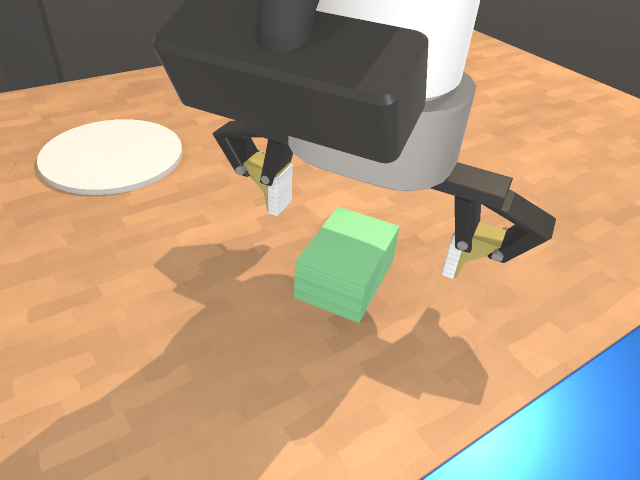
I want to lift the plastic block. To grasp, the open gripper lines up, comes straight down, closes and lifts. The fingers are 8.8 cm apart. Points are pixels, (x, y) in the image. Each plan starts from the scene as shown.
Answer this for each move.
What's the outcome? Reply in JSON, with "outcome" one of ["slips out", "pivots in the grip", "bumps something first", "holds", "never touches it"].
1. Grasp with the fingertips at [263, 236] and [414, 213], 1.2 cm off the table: {"outcome": "slips out"}
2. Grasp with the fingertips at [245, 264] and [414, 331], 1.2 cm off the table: {"outcome": "holds"}
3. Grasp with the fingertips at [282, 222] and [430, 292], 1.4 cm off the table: {"outcome": "holds"}
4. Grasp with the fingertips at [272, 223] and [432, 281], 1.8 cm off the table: {"outcome": "holds"}
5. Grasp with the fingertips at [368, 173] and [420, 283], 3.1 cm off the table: {"outcome": "never touches it"}
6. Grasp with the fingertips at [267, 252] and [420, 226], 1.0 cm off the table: {"outcome": "slips out"}
